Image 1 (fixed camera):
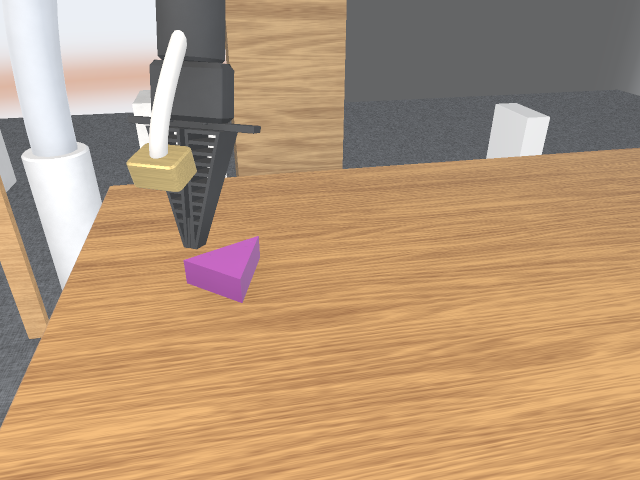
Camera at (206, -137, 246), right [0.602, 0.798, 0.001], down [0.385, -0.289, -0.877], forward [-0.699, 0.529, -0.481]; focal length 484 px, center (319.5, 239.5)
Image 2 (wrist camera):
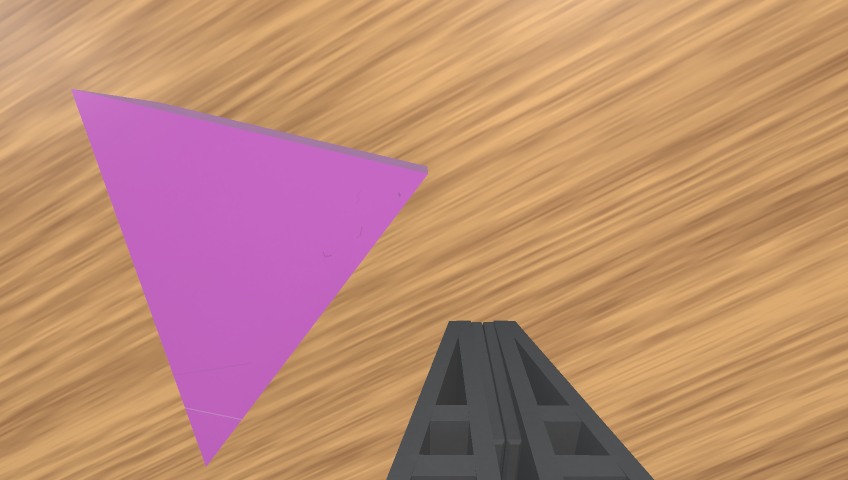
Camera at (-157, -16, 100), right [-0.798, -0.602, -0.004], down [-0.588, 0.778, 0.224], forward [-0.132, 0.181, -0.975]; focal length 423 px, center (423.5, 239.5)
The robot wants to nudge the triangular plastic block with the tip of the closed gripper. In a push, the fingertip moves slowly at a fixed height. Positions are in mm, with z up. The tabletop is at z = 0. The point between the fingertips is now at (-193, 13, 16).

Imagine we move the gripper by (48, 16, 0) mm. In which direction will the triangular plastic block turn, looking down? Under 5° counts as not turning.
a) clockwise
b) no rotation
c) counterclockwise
a

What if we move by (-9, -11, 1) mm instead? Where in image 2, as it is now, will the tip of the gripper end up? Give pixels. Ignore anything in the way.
(543, 342)
